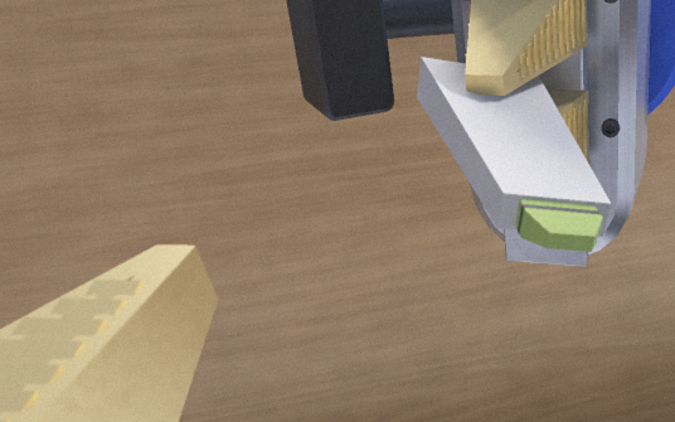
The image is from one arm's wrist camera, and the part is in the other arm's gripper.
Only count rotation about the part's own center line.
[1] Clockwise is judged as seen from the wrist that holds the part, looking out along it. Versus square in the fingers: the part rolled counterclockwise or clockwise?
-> counterclockwise

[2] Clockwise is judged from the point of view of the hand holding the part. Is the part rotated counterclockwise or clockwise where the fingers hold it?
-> counterclockwise

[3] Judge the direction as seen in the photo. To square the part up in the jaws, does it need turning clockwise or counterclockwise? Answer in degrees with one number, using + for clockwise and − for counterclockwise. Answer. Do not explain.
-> -13.4
